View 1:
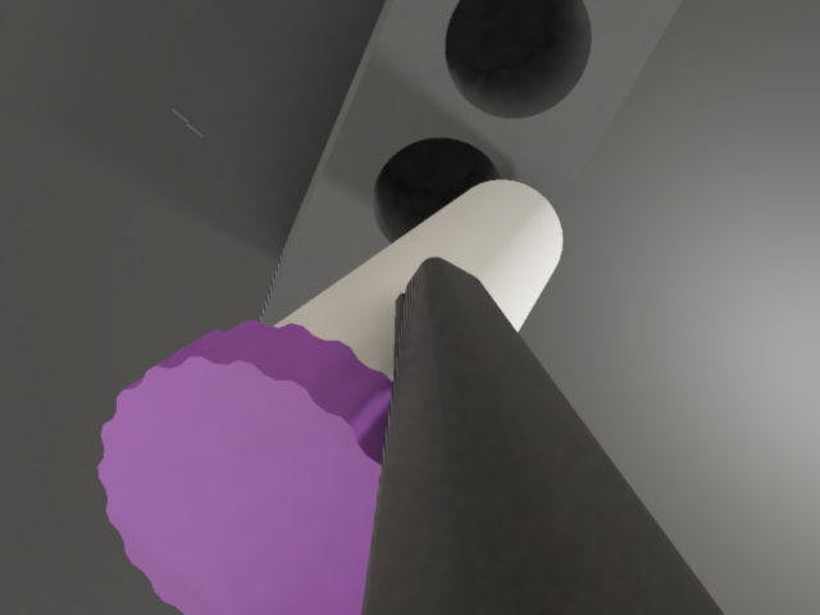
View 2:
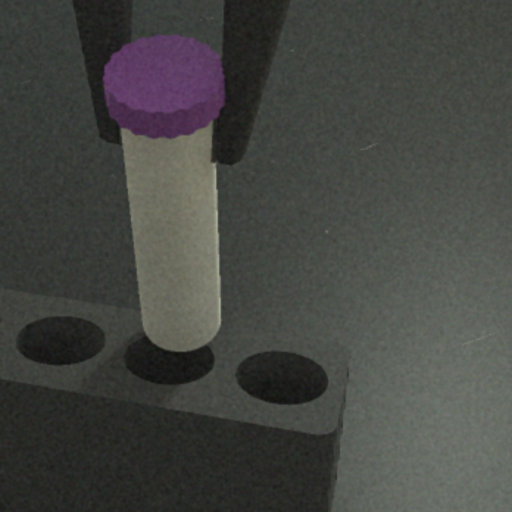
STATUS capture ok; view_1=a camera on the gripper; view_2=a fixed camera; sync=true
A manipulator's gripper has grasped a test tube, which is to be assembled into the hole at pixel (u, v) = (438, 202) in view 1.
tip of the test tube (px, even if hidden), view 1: [503, 237]
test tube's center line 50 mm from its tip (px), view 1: [436, 310]
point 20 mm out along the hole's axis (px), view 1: [442, 238]
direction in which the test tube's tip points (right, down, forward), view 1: [0.33, -0.32, 0.89]
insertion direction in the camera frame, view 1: [-0.01, -0.49, 0.87]
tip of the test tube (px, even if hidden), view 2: [181, 320]
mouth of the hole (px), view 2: [169, 358]
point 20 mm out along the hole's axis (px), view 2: [171, 304]
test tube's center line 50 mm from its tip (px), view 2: [174, 221]
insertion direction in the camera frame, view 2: [-0.06, 0.93, 0.37]
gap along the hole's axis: 4.6 mm
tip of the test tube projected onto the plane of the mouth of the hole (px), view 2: [181, 332]
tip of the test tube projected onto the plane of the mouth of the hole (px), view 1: [501, 229]
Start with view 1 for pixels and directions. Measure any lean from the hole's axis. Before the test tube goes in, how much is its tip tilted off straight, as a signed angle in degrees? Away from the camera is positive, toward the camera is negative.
+13°
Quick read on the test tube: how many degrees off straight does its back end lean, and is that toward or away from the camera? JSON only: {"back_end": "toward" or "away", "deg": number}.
{"back_end": "toward", "deg": 13}
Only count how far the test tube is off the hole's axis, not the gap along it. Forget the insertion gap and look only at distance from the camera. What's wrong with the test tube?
Too far from the camera.
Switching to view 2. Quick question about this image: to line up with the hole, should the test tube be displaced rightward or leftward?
It should be displaced leftward.
